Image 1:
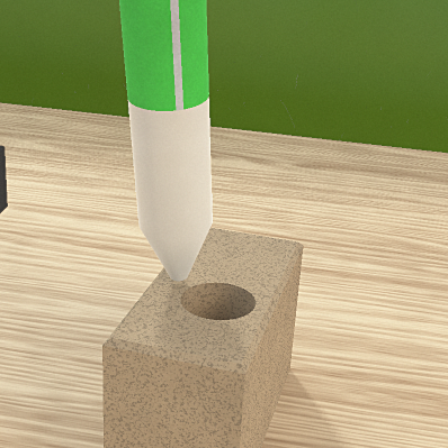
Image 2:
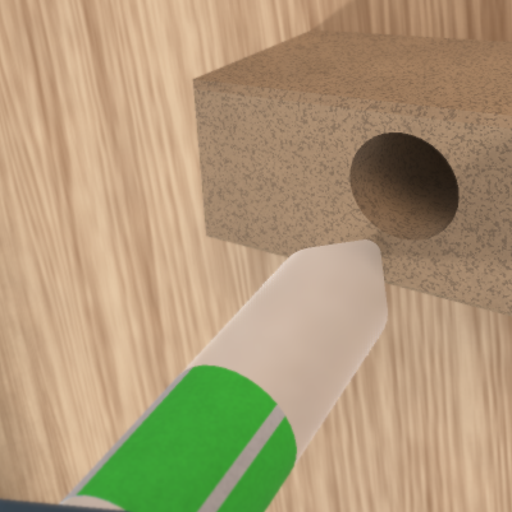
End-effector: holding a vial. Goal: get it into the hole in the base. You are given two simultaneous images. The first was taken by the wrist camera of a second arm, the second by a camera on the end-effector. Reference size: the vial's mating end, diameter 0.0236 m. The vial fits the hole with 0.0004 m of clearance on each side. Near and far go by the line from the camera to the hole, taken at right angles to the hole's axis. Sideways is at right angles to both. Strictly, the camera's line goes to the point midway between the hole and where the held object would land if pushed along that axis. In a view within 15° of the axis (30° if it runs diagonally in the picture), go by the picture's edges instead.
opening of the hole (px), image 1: (218, 300)
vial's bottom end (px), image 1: (178, 276)
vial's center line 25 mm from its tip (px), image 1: (175, 210)
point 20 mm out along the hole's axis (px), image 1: (221, 245)
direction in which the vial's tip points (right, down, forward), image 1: [0.00, 0.85, 0.52]
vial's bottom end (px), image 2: (367, 251)
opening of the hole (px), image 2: (402, 187)
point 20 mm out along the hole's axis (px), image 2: (355, 222)
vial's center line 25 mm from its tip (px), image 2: (323, 308)
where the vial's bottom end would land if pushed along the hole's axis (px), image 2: (373, 246)
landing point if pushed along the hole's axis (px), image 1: (178, 282)
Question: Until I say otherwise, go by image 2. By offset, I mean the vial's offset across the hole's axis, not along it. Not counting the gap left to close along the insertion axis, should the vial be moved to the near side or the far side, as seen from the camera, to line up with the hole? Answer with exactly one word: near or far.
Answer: near
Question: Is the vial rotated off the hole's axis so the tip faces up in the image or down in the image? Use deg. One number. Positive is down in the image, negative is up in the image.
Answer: -7
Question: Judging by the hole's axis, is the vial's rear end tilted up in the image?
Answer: no
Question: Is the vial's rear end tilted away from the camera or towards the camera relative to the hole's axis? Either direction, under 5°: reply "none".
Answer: none
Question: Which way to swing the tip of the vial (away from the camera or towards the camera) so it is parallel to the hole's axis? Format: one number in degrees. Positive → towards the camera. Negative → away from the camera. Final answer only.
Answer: 3
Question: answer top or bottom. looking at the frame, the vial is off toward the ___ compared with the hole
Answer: bottom
